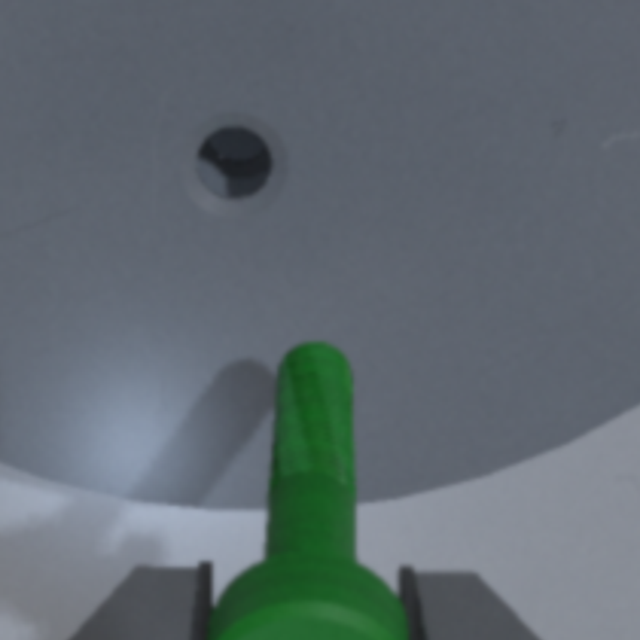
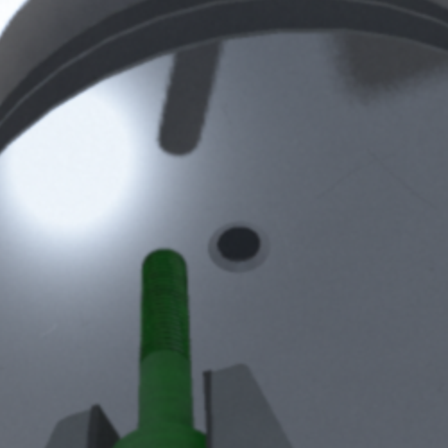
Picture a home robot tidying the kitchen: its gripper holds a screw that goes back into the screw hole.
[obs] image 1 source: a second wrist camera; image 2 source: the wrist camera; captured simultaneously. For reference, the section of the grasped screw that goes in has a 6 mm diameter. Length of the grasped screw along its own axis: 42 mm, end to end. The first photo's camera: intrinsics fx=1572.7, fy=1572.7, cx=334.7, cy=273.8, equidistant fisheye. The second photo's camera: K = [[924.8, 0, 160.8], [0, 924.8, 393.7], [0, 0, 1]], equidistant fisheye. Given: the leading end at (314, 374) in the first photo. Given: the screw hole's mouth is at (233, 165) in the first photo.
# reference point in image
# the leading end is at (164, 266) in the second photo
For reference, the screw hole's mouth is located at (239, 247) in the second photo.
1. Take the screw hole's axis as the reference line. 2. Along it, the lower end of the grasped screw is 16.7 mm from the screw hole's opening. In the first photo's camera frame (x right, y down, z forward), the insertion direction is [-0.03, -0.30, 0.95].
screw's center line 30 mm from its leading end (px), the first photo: (309, 580)
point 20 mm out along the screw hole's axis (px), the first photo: (225, 230)
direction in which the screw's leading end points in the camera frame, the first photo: [0.00, -0.36, 0.93]
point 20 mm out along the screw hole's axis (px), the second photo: (249, 334)
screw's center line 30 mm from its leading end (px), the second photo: (165, 424)
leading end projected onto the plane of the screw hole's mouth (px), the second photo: (163, 197)
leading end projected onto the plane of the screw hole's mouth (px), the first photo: (311, 304)
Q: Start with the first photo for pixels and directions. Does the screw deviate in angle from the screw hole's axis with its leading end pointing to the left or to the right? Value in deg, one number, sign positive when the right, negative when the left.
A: 1.5
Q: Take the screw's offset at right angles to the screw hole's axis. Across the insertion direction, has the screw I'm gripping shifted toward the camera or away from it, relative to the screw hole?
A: It has shifted away from the camera.
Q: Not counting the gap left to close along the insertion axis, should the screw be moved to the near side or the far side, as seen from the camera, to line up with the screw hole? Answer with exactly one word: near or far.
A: near
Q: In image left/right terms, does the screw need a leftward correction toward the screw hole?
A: Yes
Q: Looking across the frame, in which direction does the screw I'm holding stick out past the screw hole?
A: To the right.
